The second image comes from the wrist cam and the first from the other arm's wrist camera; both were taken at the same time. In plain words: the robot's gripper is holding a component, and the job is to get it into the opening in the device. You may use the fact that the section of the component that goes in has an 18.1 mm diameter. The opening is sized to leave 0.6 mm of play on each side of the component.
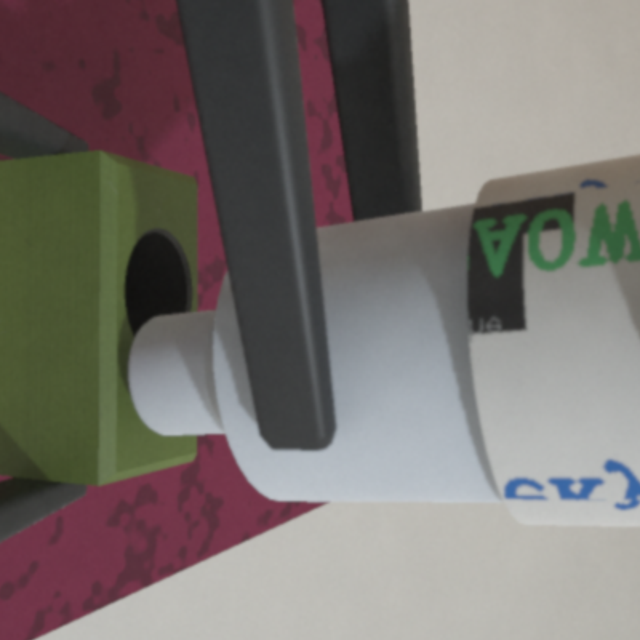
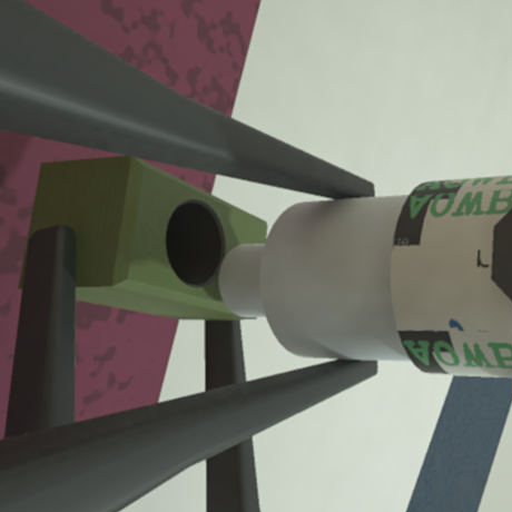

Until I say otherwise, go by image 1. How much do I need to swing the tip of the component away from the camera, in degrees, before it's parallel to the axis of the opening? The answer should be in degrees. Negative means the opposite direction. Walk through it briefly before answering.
If it were straight, the component would be seen about 58° from end-on
It's seen about 56° from end-on
Its tail end leans 58 - 56 = 2° towards the camera, so its tip points away from the camera
So: -2

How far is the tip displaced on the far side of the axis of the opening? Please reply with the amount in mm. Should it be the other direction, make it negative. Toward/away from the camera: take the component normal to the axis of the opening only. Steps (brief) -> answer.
Image 1: tip at [161, 375], opening at [160, 292]
Image 2: tip at [243, 280], opening at [197, 243]
Let g be the gap along the axis, d the offset away from image 1's camera, and s the offset downward in image 1
s ≈ 13.0 mm
In image 1 it looks 0.0 mm out along the axis: 0.85 g + 0.53 d - 0.03 s = 0.0
In image 2 it looks 9.7 mm across the axis (down is positive): -0.96 d + 0.29 s = 9.7
Solving: g = 4.3 mm, d = -6.2 mm
So: -6.2
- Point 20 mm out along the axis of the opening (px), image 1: [273, 290]
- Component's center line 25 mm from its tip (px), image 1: [312, 364]
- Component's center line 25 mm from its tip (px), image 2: [329, 279]
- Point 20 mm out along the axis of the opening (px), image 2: [273, 240]
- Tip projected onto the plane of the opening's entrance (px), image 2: [228, 281]
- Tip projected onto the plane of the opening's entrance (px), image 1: [138, 374]

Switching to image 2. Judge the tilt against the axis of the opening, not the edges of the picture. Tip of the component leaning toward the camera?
No

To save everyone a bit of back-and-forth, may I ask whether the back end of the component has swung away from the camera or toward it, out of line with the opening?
Toward

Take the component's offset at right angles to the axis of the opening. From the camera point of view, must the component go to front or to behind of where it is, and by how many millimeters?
To front, 11.0 mm

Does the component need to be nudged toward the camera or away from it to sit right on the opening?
Toward it
